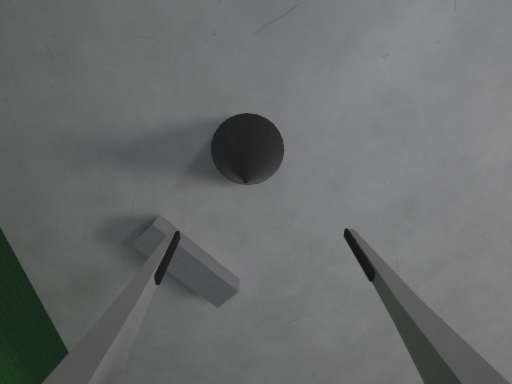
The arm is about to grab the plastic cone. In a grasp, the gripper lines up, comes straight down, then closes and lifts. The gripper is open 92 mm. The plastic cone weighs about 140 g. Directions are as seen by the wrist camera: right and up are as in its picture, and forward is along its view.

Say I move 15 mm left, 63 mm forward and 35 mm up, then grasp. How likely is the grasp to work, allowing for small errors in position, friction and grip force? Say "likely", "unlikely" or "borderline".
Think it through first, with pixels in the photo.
Open fingertips: (183, 177) and (299, 176)
Their height above the table: 82 mm
Way in: clear.
The fingers overlap it by 10 mm from their tips.
Width at the pads: 10 mm
Once gripped, the pads press on it about 20° from head-on.
Weight: about 140 g
Center of mass: (247, 157), 0 mm horizontally from the middle of where it's gripped
The pads can hold that.
Answer: likely

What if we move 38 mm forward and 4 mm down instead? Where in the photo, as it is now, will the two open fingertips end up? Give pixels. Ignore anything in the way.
(195, 230) and (326, 229)

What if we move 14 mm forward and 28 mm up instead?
(187, 184) and (336, 183)
